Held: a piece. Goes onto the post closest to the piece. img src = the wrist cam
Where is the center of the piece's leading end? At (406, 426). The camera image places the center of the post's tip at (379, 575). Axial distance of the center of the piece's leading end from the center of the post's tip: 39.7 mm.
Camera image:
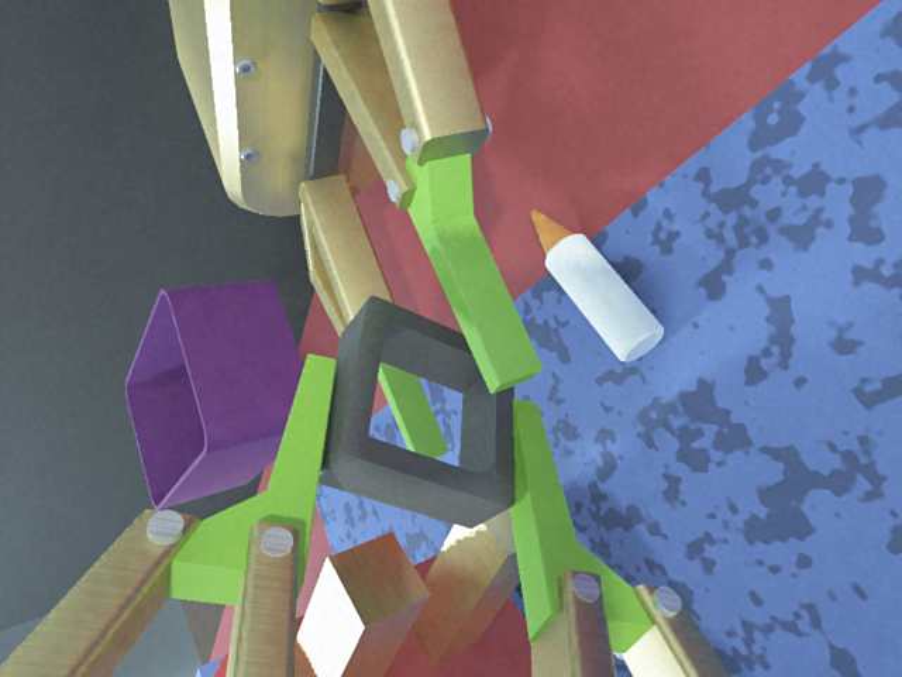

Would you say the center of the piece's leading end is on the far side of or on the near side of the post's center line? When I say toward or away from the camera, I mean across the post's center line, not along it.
far side
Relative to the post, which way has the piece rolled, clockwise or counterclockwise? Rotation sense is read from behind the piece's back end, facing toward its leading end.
clockwise
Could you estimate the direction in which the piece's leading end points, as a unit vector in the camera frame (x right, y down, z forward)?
[-0.52, 0.52, 0.68]
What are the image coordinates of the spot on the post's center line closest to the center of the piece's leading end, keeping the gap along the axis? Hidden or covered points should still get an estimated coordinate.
(429, 470)
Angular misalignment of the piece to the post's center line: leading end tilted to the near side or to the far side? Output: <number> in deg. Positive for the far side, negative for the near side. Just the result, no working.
10
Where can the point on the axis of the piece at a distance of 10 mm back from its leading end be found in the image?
(429, 405)
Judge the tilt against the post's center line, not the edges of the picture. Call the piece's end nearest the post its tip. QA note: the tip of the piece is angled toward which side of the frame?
Left
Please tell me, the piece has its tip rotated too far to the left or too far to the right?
Too far to the left.
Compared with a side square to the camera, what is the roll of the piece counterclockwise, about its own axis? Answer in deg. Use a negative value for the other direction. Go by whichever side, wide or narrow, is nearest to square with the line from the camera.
36
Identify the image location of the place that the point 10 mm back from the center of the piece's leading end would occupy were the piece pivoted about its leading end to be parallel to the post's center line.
(419, 393)
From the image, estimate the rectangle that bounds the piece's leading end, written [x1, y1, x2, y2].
[308, 328, 480, 531]
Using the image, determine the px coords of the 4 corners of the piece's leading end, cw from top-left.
(342, 328), (480, 383), (475, 531), (308, 481)
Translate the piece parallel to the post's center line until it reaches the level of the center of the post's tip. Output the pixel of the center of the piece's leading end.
(361, 532)
